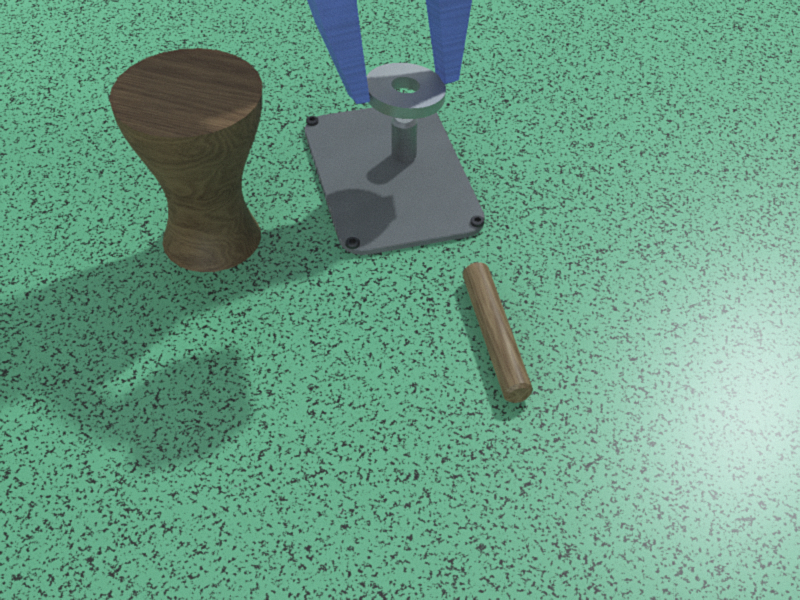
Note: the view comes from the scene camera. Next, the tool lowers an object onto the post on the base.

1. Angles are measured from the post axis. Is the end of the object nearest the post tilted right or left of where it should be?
left
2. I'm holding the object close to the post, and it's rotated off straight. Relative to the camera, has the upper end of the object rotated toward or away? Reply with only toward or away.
away
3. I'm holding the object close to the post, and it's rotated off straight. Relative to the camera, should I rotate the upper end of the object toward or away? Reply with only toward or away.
toward
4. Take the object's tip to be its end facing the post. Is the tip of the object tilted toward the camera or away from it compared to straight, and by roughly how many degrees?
Toward the camera, 2°
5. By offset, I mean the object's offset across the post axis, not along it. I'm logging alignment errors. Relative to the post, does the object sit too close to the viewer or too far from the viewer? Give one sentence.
It sits too close to the viewer.
